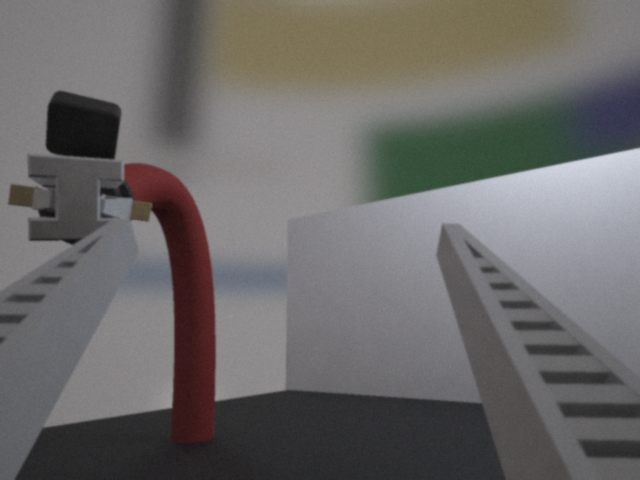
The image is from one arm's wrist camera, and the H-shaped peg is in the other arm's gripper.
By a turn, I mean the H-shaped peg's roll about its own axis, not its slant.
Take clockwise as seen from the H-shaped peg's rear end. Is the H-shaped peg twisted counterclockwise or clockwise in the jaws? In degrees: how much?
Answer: clockwise, 7 degrees
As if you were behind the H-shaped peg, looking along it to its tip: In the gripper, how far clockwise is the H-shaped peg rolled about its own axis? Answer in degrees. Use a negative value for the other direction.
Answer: 7
